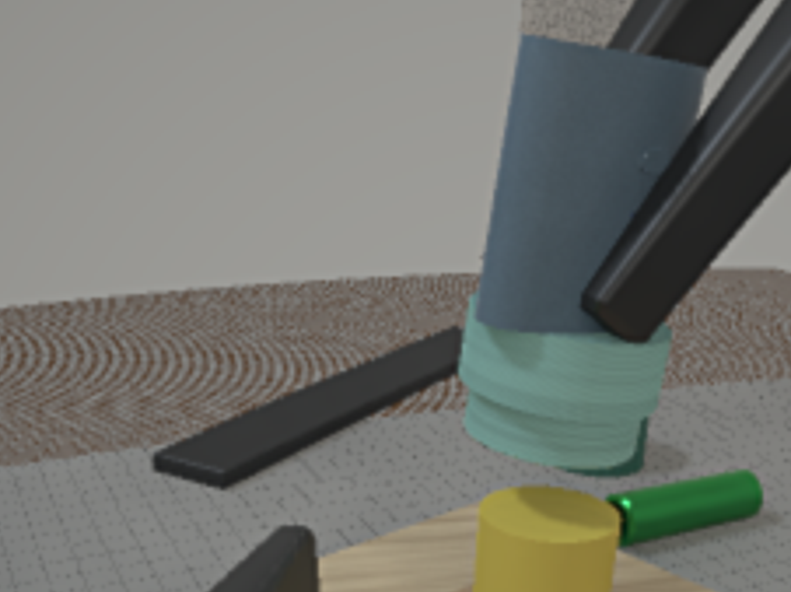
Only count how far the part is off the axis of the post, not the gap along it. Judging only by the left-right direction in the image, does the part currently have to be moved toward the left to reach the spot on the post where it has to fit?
No
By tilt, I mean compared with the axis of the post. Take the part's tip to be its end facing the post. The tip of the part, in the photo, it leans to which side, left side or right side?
left
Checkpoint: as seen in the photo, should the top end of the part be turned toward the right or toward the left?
left
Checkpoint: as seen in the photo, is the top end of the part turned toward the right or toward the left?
right
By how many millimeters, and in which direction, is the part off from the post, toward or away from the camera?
7.5 mm away from the camera
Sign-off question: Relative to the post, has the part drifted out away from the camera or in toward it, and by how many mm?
Out away from the camera, 7.5 mm
